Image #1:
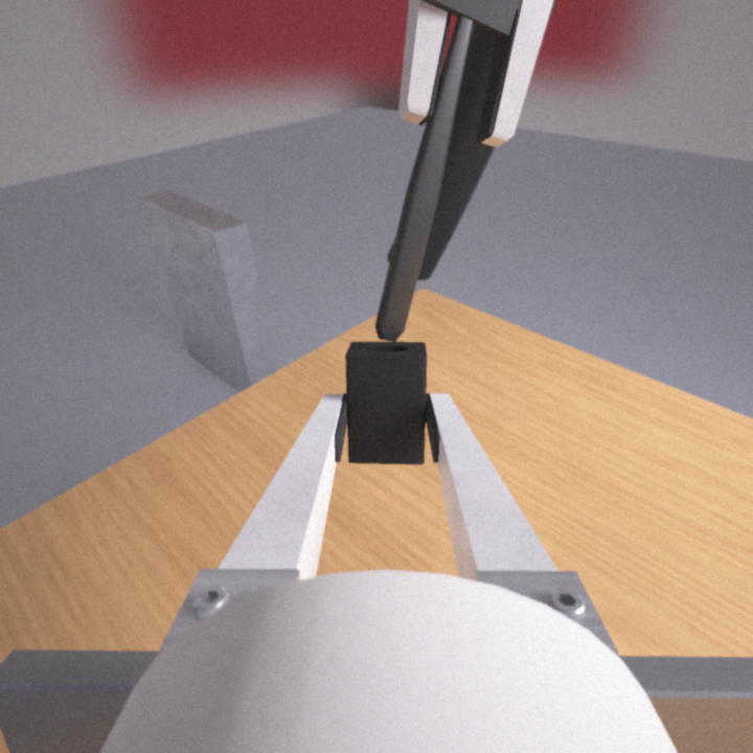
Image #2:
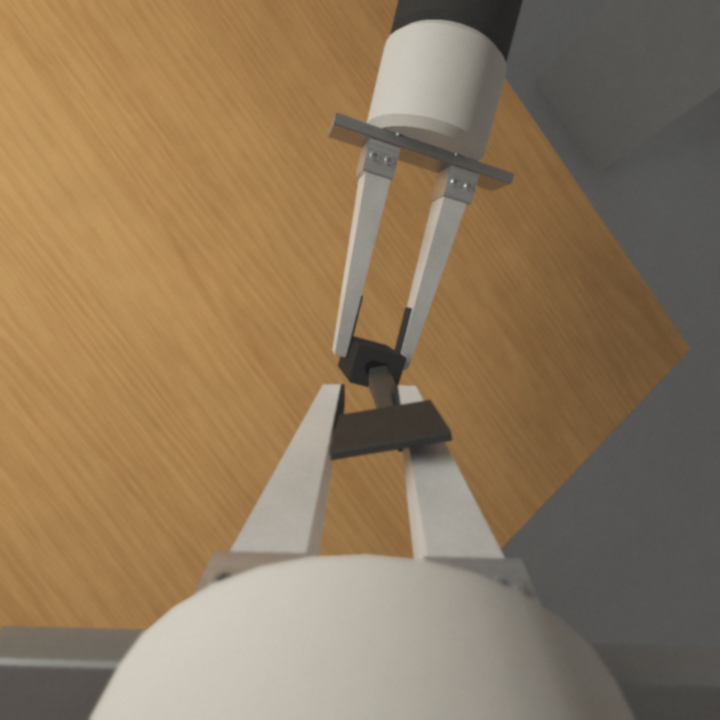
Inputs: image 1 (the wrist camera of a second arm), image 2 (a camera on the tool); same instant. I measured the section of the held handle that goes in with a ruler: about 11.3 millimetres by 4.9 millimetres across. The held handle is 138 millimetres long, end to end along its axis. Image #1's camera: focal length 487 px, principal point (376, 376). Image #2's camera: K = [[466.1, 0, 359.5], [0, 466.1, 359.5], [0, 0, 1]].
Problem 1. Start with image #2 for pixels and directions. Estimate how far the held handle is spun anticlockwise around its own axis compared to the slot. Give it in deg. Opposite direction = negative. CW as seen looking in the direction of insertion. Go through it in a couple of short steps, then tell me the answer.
Across its leading end, its midline runs from (373, 371) to (385, 369)
Matched to the slot, that would run from (373, 368) to (385, 372)
So it's rolled about 26° anticlockwise
So: 26
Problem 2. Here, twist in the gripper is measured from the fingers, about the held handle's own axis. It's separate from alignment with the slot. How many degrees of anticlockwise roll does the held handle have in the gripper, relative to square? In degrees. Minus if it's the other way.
11
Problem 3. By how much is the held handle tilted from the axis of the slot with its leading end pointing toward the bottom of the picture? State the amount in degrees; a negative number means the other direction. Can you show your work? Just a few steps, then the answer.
Leading end at (379, 370)
50 mm back along its center line: (381, 385)
If it were straight, that would be at (406, 394)
The difference has a component of 9.5 px toward the top of the picture
At about 2.25 px/mm, that's 9.5 / 2.25 = 4.2 mm
Its back end leans asin(4.2 / 50) = 5° that way, so its leading end points toward the bottom of the picture
So: 5
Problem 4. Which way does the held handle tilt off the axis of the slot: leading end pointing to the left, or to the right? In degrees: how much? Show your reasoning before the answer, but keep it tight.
Leading end at (379, 370)
50 mm back along its center line: (381, 385)
If it were straight, that would be at (406, 394)
The difference has a component of 24.4 px to the left
At about 2.25 px/mm, that's 24.4 / 2.25 = 10.8 mm
Its back end leans asin(10.8 / 50) = 12° that way, so its leading end points to the right
So: Right, 12 deg
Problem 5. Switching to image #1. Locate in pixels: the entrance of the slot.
(387, 348)
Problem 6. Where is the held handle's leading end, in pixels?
(386, 339)
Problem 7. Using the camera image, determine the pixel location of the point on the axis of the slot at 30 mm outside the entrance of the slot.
(387, 262)
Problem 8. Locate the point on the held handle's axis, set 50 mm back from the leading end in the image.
(423, 192)
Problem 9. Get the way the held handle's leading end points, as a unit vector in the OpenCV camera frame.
[-0.22, 0.92, 0.32]
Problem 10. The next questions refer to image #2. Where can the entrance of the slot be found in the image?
(377, 369)
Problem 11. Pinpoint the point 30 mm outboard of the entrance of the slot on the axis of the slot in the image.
(392, 382)
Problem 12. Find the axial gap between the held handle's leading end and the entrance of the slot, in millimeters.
3.4 mm
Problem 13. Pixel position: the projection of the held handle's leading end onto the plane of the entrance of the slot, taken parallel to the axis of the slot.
(378, 369)
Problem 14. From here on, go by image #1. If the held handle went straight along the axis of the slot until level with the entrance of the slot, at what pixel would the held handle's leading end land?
(387, 348)
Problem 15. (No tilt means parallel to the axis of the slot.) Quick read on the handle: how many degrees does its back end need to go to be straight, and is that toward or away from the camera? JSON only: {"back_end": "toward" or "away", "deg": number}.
{"back_end": "away", "deg": 2}
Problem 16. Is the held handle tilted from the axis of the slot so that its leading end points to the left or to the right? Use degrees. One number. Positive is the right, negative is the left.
-13
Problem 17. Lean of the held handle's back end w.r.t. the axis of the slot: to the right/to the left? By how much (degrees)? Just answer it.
Right, 13 deg
